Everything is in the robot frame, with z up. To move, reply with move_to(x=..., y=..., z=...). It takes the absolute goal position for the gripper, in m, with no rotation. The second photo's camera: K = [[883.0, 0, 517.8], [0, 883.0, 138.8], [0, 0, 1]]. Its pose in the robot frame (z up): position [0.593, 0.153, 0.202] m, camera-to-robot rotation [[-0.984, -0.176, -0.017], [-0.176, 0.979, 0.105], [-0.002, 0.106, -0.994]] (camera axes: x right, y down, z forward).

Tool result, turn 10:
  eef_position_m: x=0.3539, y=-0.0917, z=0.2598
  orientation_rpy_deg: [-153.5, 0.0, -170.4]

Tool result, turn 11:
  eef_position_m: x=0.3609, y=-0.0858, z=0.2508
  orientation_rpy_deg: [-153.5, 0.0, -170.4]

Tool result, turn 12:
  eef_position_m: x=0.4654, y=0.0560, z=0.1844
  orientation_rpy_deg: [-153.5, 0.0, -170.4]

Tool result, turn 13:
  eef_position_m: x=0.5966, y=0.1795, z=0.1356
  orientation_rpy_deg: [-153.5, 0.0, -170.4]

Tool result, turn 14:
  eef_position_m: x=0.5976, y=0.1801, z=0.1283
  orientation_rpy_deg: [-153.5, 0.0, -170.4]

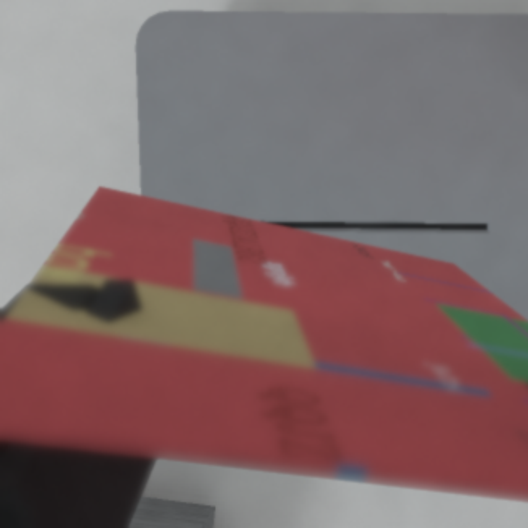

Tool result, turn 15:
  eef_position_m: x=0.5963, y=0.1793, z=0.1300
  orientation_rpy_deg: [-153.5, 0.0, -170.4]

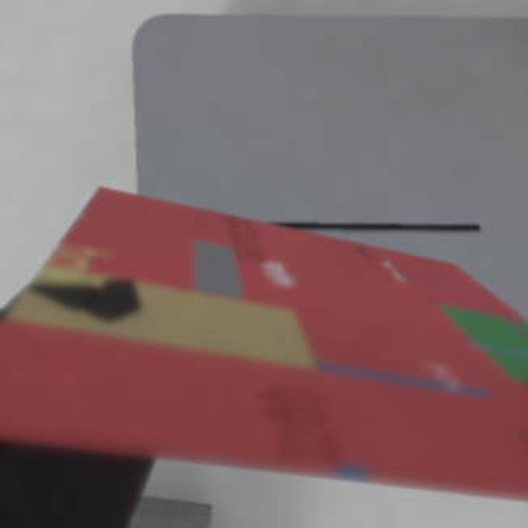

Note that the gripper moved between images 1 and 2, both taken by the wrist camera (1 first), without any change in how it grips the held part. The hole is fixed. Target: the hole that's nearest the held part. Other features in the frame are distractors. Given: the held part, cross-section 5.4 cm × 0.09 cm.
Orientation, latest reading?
[-153.5, 0.0, -170.4]
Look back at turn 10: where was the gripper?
x=0.3539, y=-0.0917, z=0.2598
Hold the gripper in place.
move_to(x=0.5963, y=0.1793, z=0.1300)
